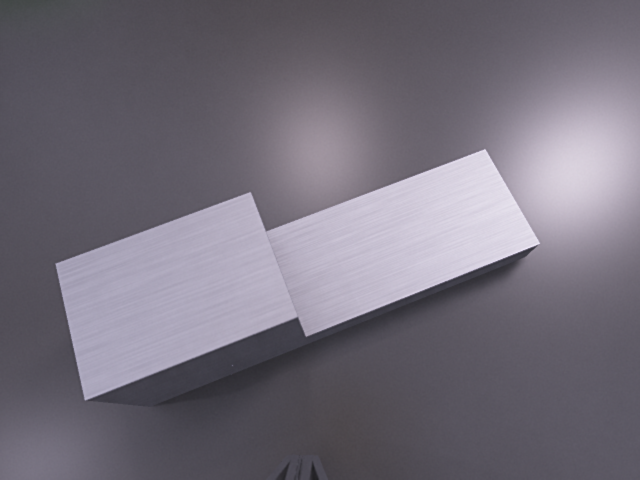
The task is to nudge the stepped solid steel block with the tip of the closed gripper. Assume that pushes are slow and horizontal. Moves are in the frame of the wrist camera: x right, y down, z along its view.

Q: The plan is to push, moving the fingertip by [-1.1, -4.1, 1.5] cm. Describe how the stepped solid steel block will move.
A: It slides along with almost no turn.

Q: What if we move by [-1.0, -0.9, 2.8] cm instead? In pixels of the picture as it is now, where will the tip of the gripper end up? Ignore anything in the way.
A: [274, 398]

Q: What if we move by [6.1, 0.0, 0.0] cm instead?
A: [546, 468]

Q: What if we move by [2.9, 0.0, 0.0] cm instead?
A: [420, 468]

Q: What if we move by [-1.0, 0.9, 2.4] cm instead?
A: [273, 463]

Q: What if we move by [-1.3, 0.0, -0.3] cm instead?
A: [249, 473]

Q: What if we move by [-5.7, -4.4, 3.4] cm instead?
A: [125, 282]
